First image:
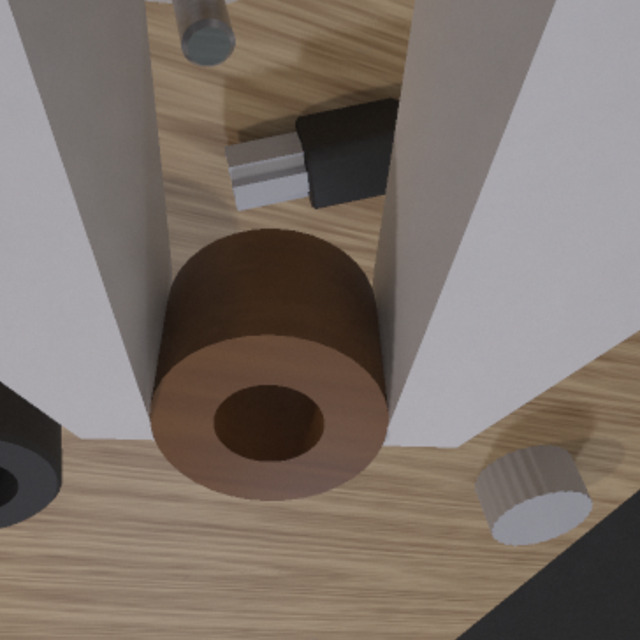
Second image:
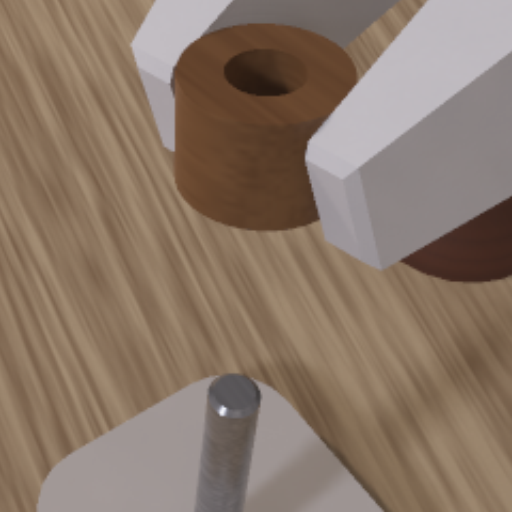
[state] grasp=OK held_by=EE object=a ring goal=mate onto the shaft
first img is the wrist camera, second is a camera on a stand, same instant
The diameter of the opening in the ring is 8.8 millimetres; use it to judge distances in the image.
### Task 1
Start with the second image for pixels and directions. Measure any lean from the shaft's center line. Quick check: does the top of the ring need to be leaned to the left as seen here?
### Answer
No.

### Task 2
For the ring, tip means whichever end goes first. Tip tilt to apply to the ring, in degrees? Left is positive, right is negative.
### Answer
+4.0°

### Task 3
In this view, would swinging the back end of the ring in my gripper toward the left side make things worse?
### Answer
Yes

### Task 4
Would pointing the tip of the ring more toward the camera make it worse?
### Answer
Yes

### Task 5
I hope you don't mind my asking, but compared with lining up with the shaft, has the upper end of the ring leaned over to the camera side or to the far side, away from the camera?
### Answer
Far side
